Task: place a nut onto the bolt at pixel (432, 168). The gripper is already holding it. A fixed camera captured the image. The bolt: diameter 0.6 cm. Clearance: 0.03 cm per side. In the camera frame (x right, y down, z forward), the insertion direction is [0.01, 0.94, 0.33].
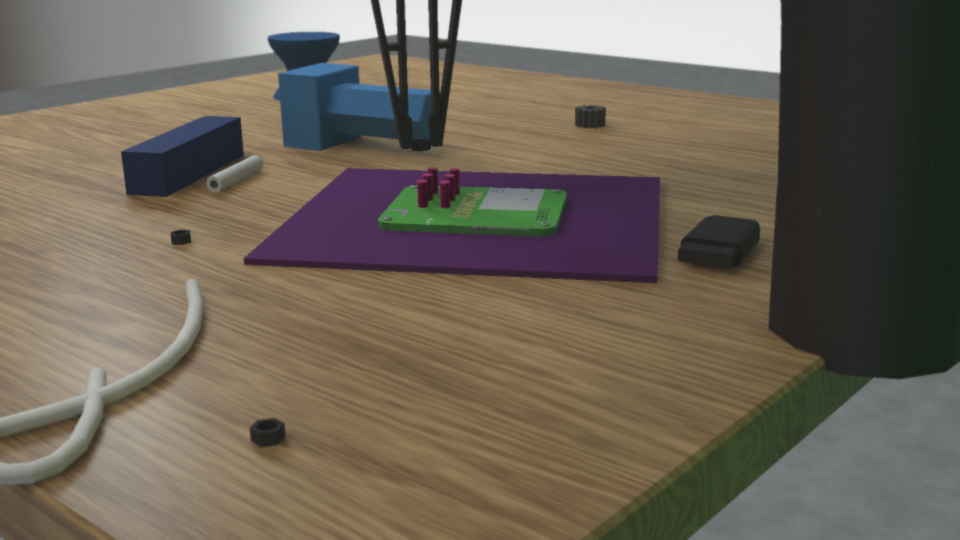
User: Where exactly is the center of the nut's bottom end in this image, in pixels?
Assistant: (421, 149)
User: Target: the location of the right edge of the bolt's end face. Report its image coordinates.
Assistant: (438, 168)
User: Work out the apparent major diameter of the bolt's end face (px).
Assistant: 11
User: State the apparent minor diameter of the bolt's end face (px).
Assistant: 3
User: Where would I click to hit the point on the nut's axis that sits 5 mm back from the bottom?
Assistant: (420, 140)
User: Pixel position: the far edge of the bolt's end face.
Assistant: (432, 167)
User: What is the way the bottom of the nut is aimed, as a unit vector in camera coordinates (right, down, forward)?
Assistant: [0.04, 0.96, 0.29]
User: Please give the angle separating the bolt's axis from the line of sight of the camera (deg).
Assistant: 76
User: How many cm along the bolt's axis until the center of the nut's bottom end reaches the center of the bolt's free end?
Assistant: 1.1 cm
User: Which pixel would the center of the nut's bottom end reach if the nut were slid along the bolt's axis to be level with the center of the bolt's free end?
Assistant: (421, 169)
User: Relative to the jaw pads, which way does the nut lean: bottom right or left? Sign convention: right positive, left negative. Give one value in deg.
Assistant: 1
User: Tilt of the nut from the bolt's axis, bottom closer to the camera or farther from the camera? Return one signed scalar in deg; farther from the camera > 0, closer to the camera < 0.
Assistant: -3
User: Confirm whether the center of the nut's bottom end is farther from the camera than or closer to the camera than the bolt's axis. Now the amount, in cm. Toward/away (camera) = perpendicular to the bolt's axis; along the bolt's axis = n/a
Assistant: Can't tell exactly from this view: somewhere between 0.3 cm closer and 0.7 cm farther. A closer look or another angle would help.
